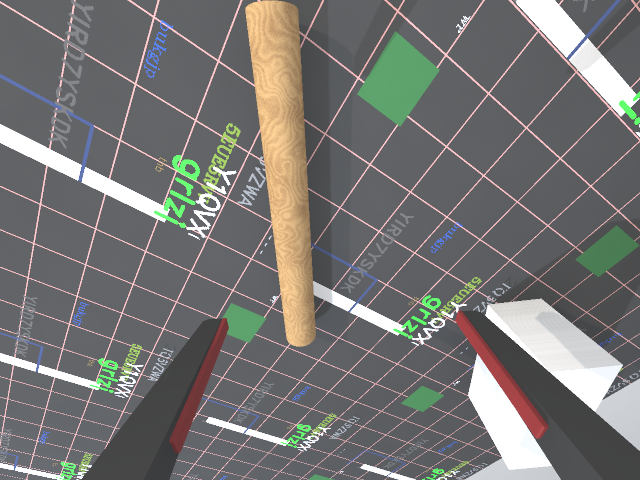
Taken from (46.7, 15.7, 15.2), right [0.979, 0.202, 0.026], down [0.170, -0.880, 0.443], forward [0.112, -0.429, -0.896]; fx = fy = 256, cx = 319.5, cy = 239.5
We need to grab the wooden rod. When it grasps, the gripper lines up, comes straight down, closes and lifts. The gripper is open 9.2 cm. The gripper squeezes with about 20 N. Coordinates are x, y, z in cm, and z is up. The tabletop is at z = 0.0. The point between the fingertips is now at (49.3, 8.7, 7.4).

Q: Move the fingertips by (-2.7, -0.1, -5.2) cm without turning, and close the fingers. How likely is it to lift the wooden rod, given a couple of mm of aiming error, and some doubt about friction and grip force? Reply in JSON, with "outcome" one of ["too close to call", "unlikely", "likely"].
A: {"outcome": "unlikely"}

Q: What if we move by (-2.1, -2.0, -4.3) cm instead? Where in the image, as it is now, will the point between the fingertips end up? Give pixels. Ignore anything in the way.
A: (291, 286)

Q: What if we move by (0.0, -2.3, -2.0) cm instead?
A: (328, 324)
